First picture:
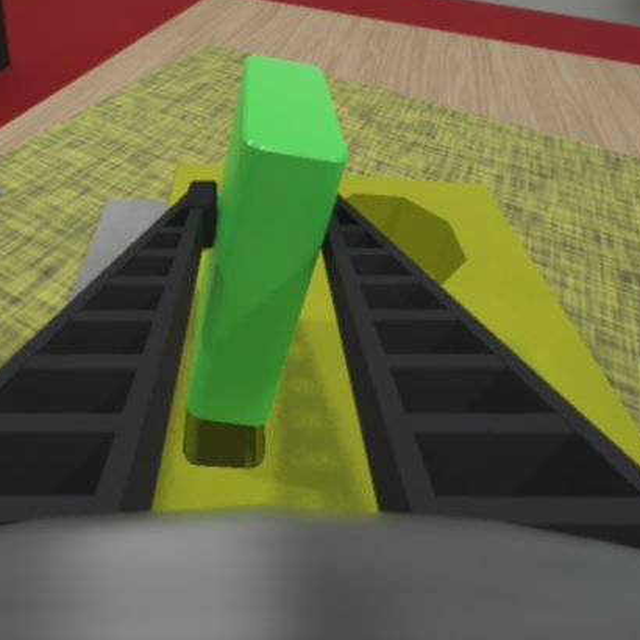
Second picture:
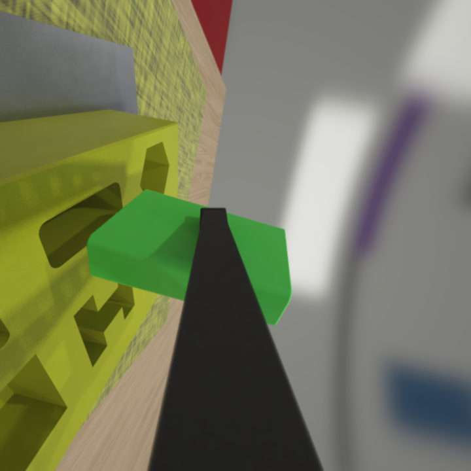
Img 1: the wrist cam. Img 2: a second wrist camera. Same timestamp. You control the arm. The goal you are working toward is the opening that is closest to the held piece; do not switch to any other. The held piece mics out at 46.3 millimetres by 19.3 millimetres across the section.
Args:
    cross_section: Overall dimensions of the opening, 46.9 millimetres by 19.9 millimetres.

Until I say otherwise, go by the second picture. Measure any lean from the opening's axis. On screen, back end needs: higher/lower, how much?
Higher, 4°
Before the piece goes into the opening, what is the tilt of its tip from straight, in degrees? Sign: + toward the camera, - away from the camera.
+6°
